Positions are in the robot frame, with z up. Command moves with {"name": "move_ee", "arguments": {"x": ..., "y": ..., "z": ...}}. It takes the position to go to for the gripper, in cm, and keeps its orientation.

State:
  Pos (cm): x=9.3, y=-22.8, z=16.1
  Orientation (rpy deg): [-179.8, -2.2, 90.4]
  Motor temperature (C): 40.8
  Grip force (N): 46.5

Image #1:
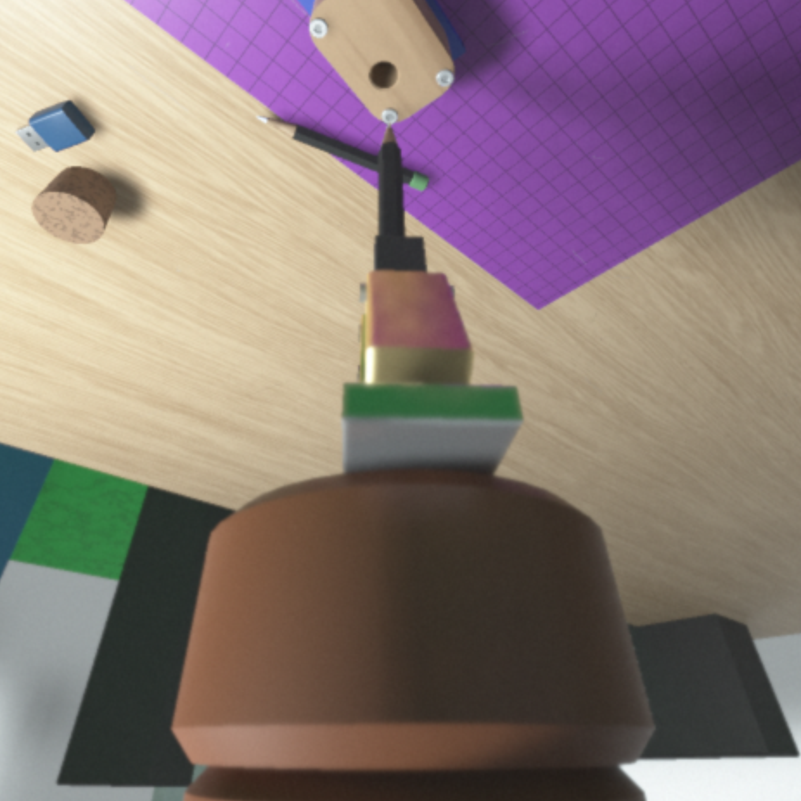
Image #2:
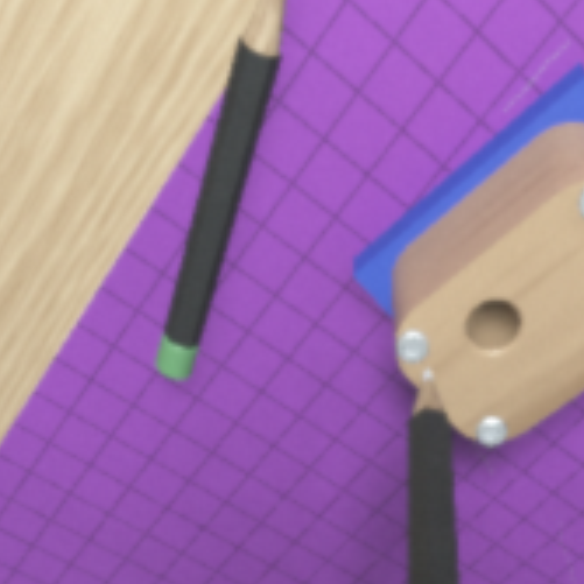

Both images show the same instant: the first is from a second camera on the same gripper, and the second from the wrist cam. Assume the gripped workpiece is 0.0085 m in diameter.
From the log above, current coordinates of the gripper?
x=9.3, y=-22.8, z=16.1
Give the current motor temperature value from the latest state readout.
40.8 C
